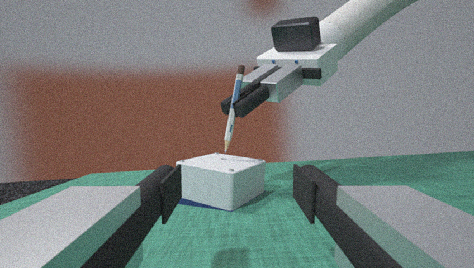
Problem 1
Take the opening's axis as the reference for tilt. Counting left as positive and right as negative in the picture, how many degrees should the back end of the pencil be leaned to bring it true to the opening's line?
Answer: 9°

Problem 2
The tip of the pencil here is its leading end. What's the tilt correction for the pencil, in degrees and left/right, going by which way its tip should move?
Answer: 9° right

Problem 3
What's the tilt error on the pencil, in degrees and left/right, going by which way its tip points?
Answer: 9° left
